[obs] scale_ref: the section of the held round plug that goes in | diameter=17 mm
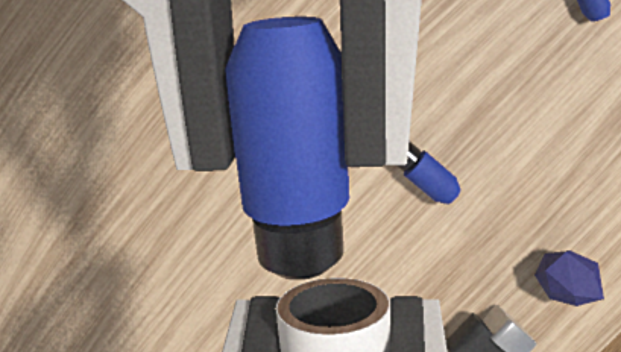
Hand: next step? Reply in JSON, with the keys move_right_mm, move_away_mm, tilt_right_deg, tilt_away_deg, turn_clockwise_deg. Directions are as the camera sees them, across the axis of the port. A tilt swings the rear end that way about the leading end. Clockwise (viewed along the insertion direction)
{"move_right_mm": 5.7, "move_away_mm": -3.3, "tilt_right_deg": 1, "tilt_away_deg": 6, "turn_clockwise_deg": 0}
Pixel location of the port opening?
(333,304)
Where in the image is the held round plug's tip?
(301,263)
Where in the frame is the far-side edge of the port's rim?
(330,283)
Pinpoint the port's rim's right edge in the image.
(376,301)
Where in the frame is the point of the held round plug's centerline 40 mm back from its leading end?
(284,61)
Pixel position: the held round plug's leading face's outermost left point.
(271,266)
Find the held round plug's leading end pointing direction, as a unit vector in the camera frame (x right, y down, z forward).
[0.00, 0.82, 0.58]
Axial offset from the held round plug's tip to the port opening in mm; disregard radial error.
8 mm
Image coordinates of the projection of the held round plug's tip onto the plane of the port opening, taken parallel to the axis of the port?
(304,297)
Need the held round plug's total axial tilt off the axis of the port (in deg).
6.0°
